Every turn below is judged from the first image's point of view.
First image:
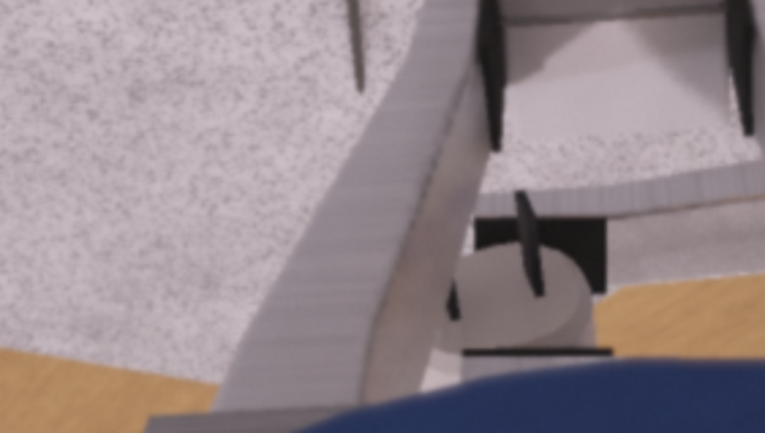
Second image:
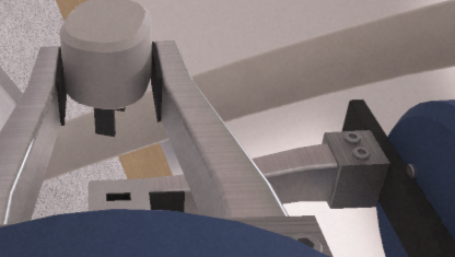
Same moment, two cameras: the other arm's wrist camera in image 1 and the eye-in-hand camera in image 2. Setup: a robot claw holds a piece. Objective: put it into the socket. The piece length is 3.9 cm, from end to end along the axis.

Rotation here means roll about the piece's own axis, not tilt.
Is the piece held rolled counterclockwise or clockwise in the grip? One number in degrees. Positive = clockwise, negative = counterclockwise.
-17
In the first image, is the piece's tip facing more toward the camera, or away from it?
Toward
